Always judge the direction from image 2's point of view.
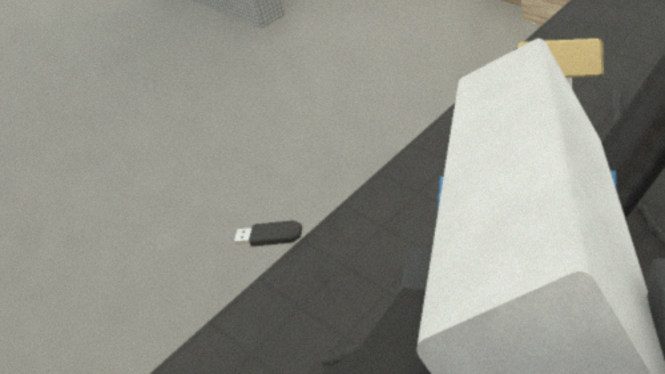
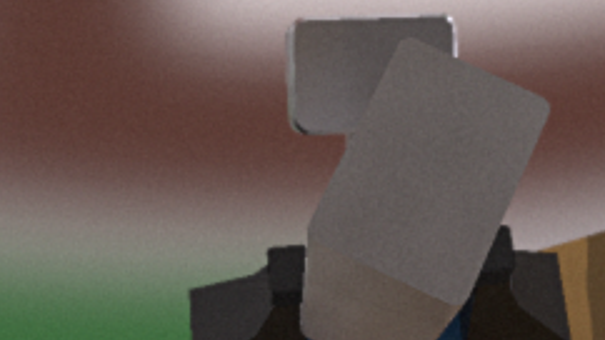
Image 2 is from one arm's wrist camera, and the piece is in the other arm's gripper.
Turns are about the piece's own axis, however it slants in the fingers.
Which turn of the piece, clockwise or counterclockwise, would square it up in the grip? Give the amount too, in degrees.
31° counterclockwise
